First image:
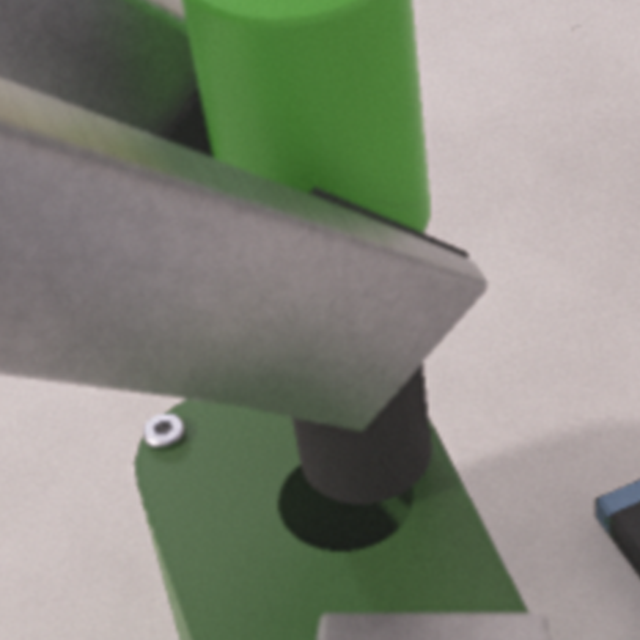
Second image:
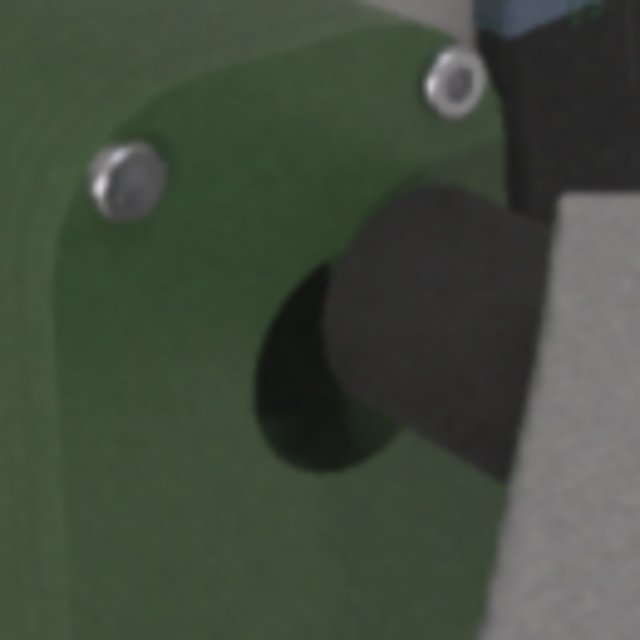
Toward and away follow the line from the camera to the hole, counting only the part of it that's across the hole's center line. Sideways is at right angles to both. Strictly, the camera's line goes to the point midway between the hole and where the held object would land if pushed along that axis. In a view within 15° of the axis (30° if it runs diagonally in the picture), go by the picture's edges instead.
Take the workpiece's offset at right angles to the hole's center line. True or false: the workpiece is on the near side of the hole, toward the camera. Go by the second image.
False
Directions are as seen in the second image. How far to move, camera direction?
0.9 mm toward the camera.
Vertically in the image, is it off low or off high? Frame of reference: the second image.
High
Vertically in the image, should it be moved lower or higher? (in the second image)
Lower
